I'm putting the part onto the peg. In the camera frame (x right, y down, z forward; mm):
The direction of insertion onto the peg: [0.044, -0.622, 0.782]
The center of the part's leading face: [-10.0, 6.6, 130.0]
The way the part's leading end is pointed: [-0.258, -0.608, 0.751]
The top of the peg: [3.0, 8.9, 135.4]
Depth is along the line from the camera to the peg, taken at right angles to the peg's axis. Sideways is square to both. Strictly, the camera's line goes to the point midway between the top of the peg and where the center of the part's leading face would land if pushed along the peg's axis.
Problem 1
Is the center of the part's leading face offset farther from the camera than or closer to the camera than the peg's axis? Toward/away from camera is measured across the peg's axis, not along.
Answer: closer

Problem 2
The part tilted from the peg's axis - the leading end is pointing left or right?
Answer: left

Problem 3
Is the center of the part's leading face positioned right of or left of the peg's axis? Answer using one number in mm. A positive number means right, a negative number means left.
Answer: -13
